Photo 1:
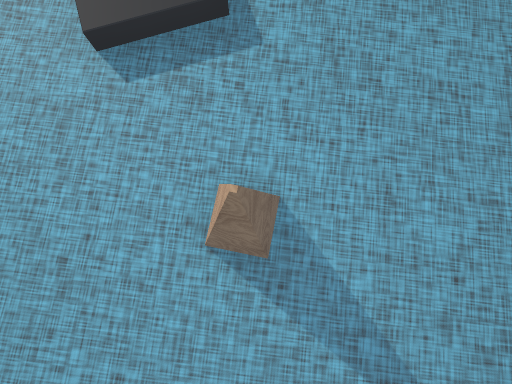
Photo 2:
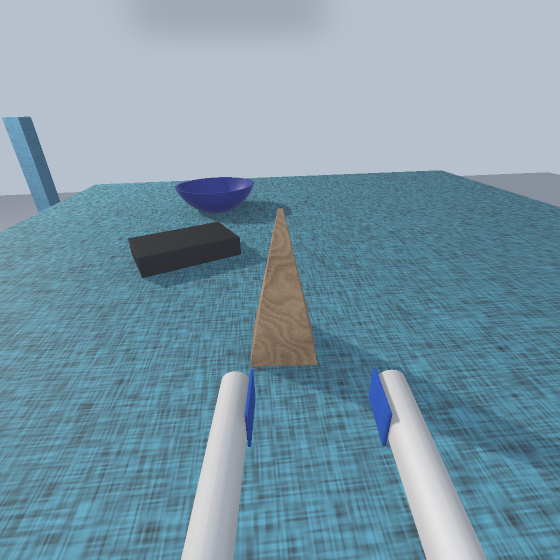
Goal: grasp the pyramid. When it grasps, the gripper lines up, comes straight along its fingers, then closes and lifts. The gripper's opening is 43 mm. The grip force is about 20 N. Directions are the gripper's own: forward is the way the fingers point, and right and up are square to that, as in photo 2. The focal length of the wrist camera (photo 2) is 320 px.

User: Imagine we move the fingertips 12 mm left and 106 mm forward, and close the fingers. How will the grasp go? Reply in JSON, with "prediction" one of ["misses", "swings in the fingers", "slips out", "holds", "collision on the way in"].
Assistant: {"prediction": "holds"}
